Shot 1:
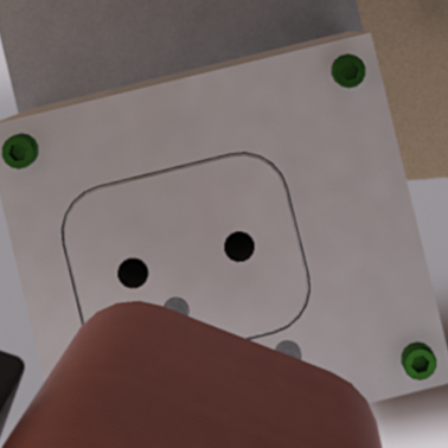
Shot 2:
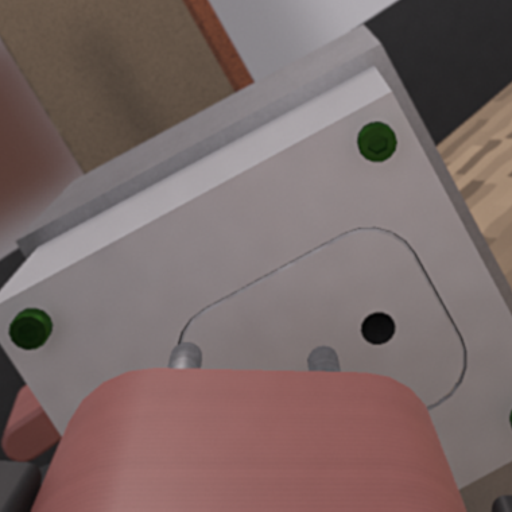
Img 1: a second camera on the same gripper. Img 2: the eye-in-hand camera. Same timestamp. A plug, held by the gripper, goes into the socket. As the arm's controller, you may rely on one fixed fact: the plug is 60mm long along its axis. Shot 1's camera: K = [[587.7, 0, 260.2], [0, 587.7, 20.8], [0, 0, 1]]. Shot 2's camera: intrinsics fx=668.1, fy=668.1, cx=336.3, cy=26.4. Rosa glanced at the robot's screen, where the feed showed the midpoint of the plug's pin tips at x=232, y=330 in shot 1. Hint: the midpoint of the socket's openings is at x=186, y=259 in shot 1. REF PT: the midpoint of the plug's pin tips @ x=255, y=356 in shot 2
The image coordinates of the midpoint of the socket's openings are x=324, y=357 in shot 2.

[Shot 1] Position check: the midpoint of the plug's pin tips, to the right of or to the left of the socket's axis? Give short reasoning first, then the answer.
Tip at x=232, y=330, socket at x=186, y=259
Gap along the axis ≈ 8.1 mm
Pushed straight in, it lands at x=233, y=306
Its miss has a component of 54.0 px right
Scale that way ≈ 5.75 px/mm
Offset = 54.0 / 5.75 = 9.4 mm
=> right
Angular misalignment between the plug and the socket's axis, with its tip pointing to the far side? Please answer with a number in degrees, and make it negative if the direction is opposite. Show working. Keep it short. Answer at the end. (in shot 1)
Tip at x=232, y=330
20 mm back along its center line: x=217, y=414
If it were straight, that would be at x=226, y=412
The difference has a component of 3.8 px to the far side
At about 7.96 px/mm, that's 3.8 / 7.96 = 0.5 mm
Its back end leans asin(0.5 / 20) = 1° that way, so its tip points to the near side
=> -1
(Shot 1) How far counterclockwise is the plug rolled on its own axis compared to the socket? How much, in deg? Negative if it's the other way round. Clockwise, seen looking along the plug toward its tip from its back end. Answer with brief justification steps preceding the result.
Across its tip, its midline runs from x=164, y=304 to x=299, y=356
Matched to the socket, that would run from x=162, y=345 to x=302, y=314
So it's rolled about 34° clockwise
=> -34
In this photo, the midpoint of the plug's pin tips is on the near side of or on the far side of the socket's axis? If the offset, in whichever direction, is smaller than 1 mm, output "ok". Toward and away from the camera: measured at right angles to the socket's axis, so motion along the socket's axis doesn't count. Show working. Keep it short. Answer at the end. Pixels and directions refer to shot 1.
Shot 1: tip at x=232, y=330, socket at x=186, y=259
Shot 2: tip at x=255, y=356, socket at x=324, y=357
Let g be the gap along the axis, d the offset away from shot 1's camera, and s the offset to the right in shot 1
s ≈ 9.4 mm
In shot 1 it looks 8.3 mm out along the axis: 0.38 g + 0.92 d - 0.1 s = 8.3
In shot 2 it looks -1.0 mm out along the axis: 0.54 g - 0.84 d + 0.03 s = -1.0
Solving: g = 8.1 mm, d = 6.7 mm
=> far side
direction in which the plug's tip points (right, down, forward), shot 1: [0.04, -0.01, 1.00]
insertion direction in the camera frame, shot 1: [-0.02, 0.01, 1.00]
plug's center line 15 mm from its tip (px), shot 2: x=254, y=429
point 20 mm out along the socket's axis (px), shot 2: x=330, y=454
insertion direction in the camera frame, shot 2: [-0.06, -0.11, 0.99]
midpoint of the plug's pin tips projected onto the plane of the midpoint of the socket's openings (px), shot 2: x=258, y=324
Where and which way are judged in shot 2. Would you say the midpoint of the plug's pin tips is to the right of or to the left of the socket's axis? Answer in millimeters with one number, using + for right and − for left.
-10.1
